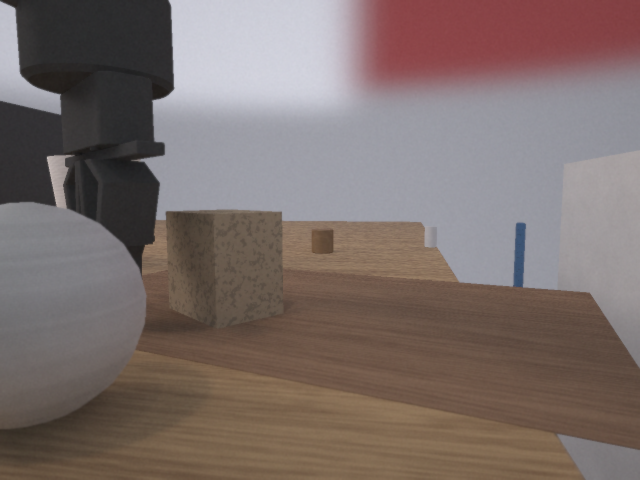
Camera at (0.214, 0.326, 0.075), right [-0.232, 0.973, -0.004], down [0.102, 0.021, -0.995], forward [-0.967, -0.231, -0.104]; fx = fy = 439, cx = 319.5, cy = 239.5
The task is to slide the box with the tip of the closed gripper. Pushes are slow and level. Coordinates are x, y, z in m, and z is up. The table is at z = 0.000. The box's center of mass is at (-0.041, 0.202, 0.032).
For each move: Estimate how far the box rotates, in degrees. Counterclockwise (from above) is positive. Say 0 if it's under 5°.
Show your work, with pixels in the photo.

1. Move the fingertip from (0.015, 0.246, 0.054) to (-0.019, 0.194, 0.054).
Center of mass: (223, 261)
Path: (253, 237) to (193, 229)
Looking along the push, its line passes 0.023 m left of the center of mass.
Pushing on the left turns it clockwise.
Answer: -29
